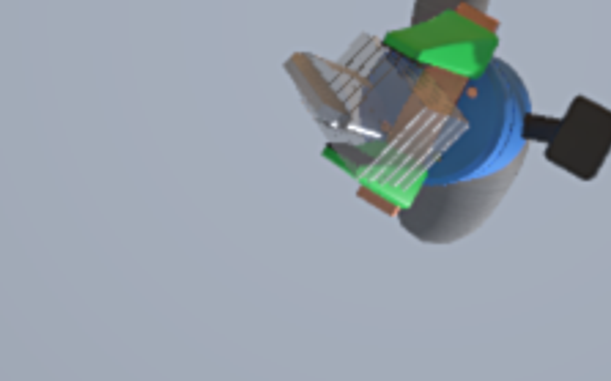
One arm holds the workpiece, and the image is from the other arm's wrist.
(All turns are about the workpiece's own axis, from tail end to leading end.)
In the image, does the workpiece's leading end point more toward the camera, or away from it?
toward
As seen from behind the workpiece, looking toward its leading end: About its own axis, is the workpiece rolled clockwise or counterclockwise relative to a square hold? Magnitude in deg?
counterclockwise, 17°
